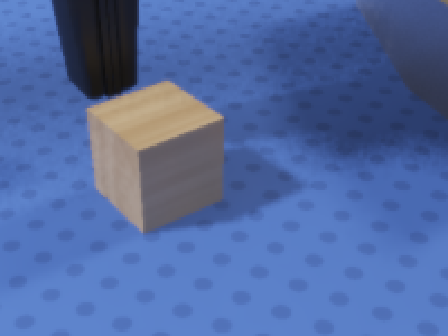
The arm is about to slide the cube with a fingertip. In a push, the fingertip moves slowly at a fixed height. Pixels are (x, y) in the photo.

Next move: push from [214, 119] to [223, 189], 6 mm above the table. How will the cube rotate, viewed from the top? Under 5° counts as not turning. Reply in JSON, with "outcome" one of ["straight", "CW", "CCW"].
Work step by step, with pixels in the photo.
In the photo, it goes mostly down.
The center of mass is at [156, 154]. Projected to the push's height, it's at [157, 174].
The push's line passes right of the center of mass.
Pushing down, right of the center of mass, turns it clockwise.
Answer: {"outcome": "CW"}
